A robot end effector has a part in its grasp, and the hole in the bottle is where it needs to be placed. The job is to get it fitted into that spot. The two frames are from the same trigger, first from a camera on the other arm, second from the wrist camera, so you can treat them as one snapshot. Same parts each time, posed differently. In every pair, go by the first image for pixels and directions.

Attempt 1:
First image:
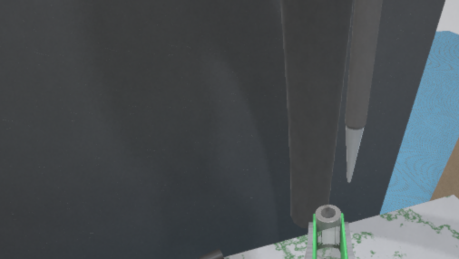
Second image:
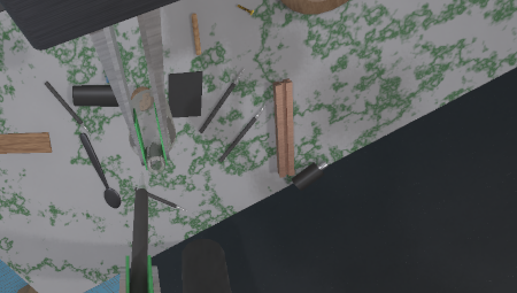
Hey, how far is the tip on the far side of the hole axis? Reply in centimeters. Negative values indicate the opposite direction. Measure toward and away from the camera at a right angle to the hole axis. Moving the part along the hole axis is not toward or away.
-0.77

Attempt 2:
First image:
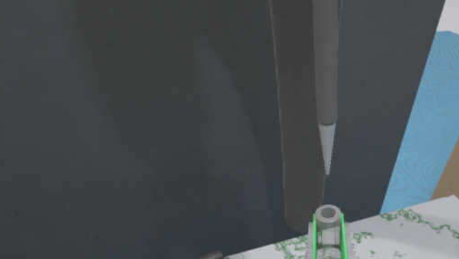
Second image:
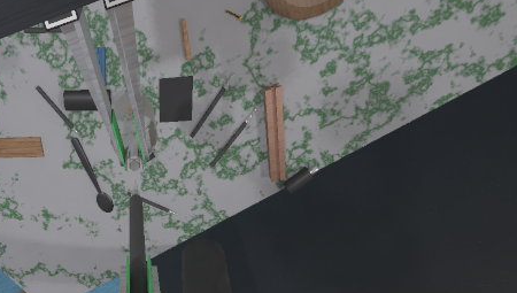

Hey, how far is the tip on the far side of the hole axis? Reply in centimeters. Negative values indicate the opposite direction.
0.00
